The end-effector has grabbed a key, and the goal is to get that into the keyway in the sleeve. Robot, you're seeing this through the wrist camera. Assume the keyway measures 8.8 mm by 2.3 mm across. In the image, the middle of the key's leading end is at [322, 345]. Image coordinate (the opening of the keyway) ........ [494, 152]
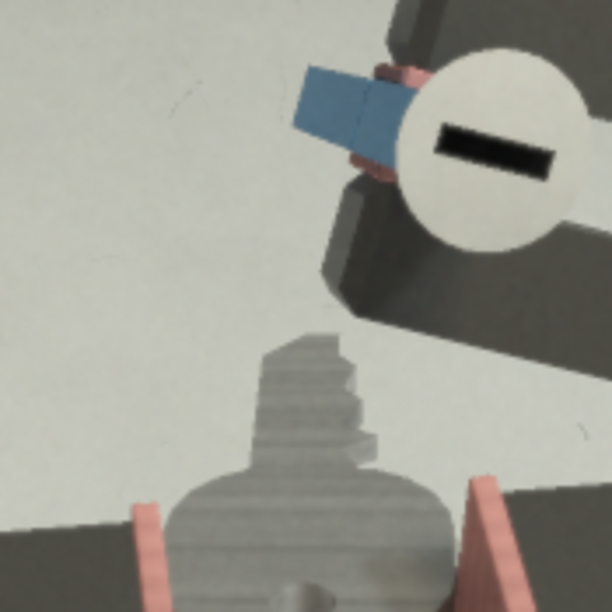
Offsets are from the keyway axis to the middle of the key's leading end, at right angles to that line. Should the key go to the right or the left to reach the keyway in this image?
The right
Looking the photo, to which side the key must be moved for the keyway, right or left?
Right
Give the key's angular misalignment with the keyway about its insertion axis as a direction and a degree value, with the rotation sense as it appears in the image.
anticlockwise 18 deg
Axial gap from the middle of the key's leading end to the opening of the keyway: 1.8 mm
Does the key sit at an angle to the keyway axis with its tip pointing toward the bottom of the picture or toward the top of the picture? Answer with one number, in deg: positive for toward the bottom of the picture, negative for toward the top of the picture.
-21
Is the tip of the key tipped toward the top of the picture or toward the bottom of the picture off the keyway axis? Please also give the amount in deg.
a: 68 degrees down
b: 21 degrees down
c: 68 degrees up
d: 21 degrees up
d
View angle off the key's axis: 31 degrees
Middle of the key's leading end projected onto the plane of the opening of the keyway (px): [318, 341]
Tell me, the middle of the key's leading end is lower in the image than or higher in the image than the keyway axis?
Lower
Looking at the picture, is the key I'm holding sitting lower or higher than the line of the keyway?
lower
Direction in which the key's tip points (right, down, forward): [0.14, -0.61, 0.78]
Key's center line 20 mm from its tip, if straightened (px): [378, 399]
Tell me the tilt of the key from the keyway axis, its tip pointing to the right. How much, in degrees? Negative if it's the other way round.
11
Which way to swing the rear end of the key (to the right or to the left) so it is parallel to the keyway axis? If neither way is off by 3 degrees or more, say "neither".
Right
